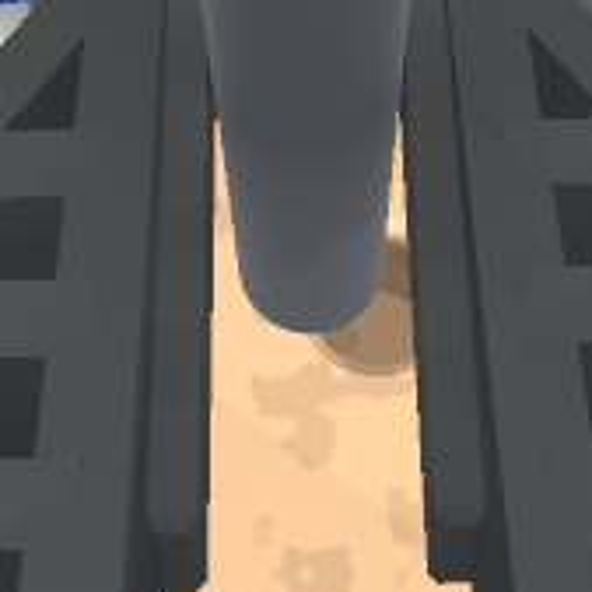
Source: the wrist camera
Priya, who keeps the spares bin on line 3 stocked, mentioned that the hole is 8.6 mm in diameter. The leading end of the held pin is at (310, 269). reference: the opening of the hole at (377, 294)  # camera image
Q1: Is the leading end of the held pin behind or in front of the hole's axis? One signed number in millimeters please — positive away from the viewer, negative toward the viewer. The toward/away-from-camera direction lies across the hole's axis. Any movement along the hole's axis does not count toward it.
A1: -3.5

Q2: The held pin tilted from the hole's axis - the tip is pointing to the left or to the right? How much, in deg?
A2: 0°

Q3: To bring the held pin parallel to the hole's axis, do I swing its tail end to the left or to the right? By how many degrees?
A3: 0°

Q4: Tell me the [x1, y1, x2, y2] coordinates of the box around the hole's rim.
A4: [308, 228, 447, 363]

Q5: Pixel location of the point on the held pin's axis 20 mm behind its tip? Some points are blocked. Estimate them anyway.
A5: (308, 132)

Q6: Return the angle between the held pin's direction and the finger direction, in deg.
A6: 74

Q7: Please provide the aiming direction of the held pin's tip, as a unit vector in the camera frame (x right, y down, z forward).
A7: [-0.02, 0.40, 0.91]

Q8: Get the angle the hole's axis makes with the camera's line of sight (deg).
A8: 16

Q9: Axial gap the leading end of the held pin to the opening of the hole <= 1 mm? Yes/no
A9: no

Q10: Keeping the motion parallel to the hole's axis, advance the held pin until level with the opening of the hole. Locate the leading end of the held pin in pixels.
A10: (312, 347)
